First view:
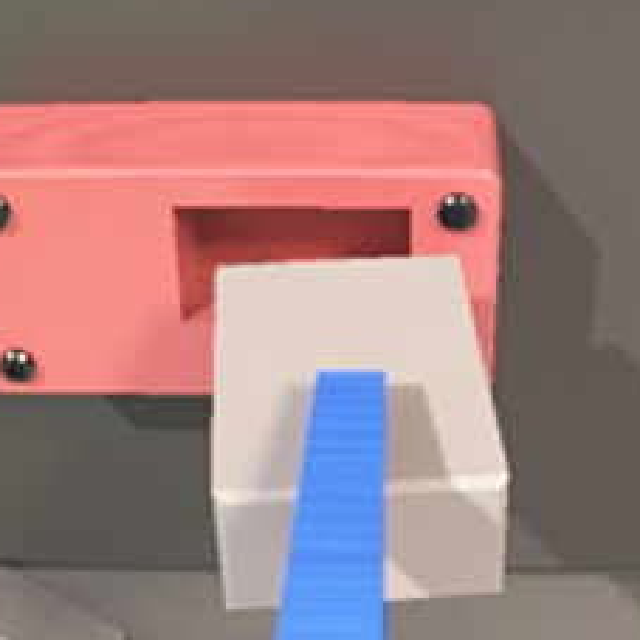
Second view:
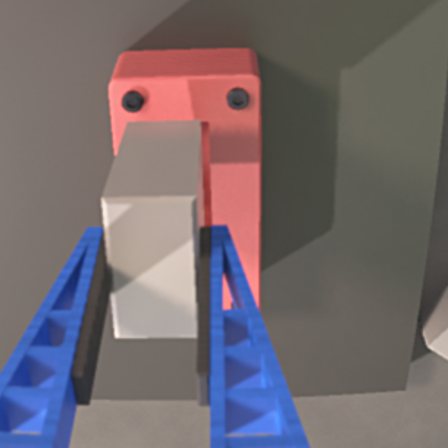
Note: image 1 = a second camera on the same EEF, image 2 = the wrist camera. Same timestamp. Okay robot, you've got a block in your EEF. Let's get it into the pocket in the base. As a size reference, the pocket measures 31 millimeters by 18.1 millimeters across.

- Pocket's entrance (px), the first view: [293, 266]
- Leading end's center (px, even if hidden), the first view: [338, 312]
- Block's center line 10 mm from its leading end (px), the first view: [343, 359]
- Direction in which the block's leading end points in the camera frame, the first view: [-0.16, -0.60, 0.79]
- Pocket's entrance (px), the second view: [174, 179]
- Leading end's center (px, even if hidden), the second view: [167, 179]
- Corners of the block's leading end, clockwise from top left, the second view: [131, 123], [196, 122], [200, 232], [139, 233]
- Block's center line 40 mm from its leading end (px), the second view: [154, 264]
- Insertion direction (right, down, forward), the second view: [0.01, -0.40, 0.92]
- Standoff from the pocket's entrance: 12.0 mm
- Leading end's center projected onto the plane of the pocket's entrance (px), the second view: [169, 155]
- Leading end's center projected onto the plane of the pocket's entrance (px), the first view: [342, 261]
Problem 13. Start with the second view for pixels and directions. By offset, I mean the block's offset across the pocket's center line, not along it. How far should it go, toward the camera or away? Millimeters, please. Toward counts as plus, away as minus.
-6.4 mm
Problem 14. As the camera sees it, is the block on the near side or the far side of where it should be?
the near side
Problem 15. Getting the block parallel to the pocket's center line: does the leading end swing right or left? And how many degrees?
Left, 1°
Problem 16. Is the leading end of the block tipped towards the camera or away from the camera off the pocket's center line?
Away
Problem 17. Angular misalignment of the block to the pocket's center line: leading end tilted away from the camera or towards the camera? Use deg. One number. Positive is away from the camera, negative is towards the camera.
6
